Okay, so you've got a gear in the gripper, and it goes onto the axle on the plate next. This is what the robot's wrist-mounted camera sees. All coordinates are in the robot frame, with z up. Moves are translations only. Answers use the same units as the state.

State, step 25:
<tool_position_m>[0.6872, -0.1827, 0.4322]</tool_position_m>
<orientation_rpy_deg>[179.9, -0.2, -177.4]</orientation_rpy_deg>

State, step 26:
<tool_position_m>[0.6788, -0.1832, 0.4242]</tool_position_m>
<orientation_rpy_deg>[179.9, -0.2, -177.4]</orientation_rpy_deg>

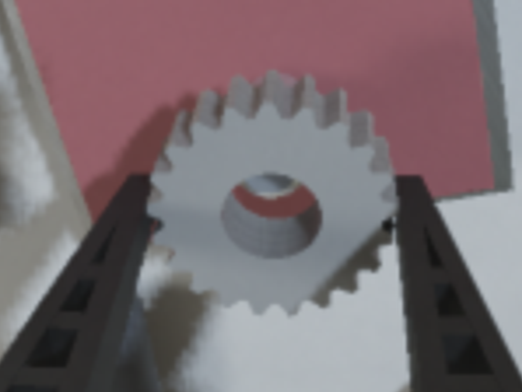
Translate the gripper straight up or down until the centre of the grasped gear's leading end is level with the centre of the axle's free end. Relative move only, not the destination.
[0.0000, 0.0000, -0.0015]
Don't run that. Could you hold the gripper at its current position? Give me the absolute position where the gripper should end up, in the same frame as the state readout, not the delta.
[0.6788, -0.1832, 0.4242]
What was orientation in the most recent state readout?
[179.9, -0.2, -177.4]
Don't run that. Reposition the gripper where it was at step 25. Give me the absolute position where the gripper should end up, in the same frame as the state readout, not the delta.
[0.6872, -0.1827, 0.4322]
